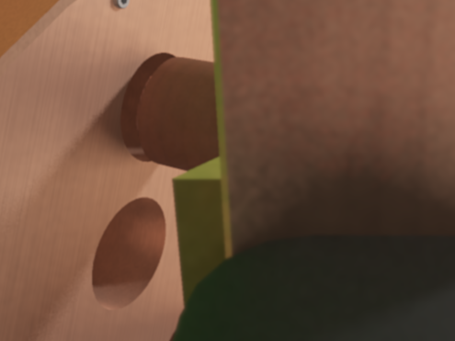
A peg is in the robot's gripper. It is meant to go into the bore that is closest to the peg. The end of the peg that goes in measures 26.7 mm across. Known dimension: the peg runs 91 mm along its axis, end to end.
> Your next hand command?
It's lined up and straight, so push it straight in.
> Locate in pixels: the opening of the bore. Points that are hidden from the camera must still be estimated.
[158, 107]
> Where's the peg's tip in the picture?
[166, 109]
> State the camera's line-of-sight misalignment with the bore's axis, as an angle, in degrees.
54.3°
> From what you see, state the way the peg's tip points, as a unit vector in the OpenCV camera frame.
[-0.91, -0.14, 0.40]
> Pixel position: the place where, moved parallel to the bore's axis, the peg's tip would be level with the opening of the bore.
[157, 107]
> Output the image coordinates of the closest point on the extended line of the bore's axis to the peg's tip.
[167, 109]
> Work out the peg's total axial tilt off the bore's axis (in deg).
0.3°
